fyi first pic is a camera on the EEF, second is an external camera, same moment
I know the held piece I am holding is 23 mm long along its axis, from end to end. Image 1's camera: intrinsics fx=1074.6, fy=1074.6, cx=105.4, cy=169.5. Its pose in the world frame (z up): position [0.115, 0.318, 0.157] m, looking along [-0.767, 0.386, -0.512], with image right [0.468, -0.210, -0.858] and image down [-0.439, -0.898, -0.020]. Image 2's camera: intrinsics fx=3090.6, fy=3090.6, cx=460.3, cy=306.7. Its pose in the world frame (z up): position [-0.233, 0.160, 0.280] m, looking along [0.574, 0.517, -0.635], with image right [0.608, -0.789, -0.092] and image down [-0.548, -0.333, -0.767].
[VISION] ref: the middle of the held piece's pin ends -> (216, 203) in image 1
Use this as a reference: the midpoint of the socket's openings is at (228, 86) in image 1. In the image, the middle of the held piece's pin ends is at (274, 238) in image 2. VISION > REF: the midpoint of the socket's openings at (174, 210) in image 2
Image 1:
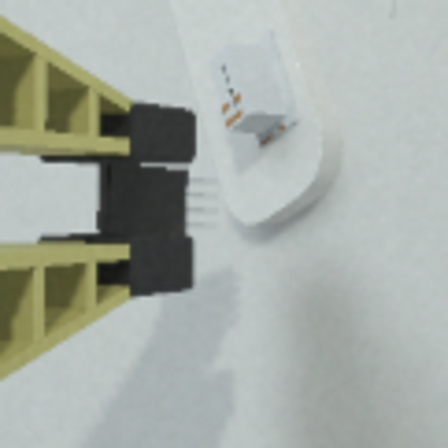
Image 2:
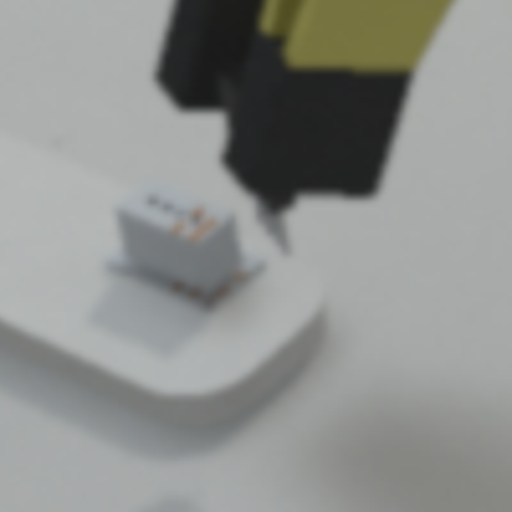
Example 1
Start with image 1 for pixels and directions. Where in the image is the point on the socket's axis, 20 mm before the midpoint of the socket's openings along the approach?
(135, 79)

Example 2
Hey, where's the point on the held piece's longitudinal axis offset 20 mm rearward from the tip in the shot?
(119, 198)

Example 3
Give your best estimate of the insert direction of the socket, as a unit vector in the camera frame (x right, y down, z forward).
[0.86, 0.02, 0.51]

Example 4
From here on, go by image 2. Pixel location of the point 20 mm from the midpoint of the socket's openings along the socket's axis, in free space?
(150, 85)

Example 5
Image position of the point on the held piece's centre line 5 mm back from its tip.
(268, 206)

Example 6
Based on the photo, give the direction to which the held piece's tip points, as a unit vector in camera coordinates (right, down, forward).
[0.10, 0.79, 0.61]

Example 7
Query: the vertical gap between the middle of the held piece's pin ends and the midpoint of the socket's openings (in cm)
0.68 cm

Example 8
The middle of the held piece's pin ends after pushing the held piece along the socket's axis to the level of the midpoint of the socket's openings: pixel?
(281, 280)

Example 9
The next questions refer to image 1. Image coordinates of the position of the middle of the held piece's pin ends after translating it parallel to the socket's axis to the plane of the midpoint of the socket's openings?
(247, 203)

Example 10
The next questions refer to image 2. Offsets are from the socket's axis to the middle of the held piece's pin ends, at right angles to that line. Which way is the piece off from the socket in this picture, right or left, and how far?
Right, 11.9 mm

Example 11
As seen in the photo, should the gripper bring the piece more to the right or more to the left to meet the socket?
It should bring it more to the left.

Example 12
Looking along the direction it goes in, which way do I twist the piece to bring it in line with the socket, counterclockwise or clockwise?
Twist it 25° counterclockwise.

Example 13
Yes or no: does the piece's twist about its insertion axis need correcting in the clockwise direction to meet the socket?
No

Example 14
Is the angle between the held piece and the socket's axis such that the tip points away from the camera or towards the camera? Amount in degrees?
towards, 2°

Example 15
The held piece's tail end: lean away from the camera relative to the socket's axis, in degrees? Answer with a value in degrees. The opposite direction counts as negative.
2

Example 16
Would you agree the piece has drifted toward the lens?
Yes

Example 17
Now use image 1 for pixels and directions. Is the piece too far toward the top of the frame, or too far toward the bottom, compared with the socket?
Too far toward the bottom

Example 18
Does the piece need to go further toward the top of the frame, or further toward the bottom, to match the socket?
Further toward the top
